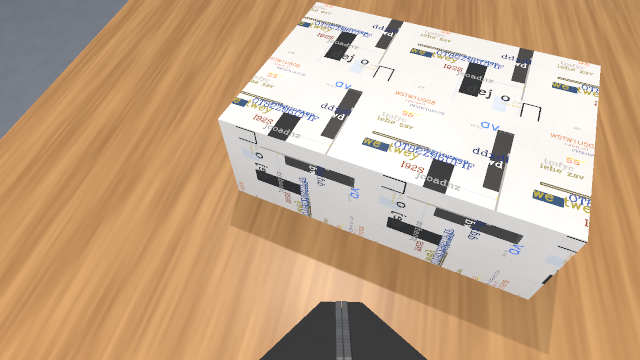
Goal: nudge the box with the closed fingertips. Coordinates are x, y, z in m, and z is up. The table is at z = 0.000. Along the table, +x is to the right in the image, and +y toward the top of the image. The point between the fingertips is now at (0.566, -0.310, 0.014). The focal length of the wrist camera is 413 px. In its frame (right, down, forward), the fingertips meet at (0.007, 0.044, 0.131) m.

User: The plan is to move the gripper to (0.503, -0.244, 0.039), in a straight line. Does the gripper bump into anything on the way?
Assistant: No.

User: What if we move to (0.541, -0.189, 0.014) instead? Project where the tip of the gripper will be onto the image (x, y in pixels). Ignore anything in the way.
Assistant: (283, 75)

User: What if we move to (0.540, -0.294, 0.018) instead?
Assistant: (260, 269)

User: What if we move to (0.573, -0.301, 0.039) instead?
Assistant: (364, 259)

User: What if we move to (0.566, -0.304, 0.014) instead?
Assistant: (340, 301)

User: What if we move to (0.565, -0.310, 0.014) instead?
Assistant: (336, 320)

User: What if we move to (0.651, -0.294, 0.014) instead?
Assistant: (593, 271)
